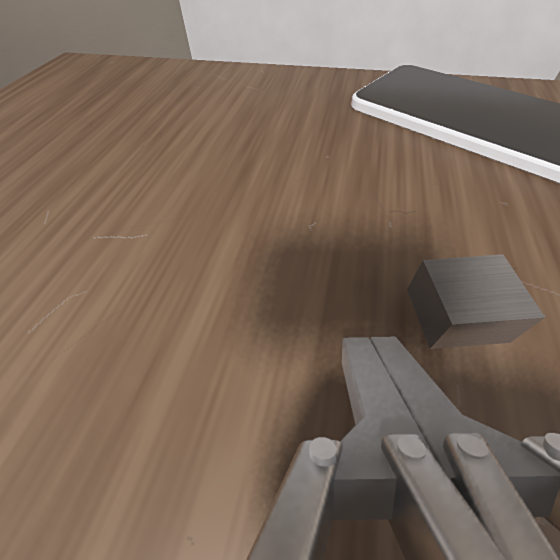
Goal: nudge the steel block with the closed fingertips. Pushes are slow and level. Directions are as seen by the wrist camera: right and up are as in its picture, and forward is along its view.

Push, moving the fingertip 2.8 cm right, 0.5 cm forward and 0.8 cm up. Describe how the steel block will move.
It slides, and turns counterclockwise by about 20° (seen from above).

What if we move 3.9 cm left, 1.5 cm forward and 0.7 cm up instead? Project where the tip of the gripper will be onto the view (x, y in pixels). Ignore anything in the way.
[249, 320]

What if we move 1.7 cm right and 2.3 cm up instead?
[422, 276]
